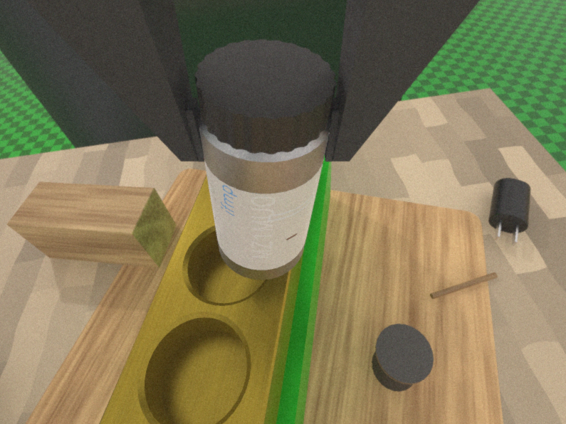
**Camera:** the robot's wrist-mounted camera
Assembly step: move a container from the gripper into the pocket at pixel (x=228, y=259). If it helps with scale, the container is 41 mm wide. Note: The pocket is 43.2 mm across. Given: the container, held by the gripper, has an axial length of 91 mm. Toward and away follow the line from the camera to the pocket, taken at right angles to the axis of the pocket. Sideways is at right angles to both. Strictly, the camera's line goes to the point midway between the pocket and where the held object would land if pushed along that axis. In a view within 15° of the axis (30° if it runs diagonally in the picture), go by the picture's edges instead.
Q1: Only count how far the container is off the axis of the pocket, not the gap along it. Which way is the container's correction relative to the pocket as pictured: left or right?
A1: Left
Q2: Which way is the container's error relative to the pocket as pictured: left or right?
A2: Right
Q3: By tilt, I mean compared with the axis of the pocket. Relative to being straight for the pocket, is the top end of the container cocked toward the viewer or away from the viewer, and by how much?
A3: Toward the viewer, 3°
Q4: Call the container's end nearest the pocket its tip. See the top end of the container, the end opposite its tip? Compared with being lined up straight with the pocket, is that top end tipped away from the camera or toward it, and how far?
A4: Toward the camera, 3 degrees.
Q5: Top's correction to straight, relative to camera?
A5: 3° away from the camera.
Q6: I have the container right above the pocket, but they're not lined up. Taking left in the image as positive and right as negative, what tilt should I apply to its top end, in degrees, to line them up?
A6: 8°
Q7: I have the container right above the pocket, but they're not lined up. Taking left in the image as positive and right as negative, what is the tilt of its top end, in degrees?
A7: -8°
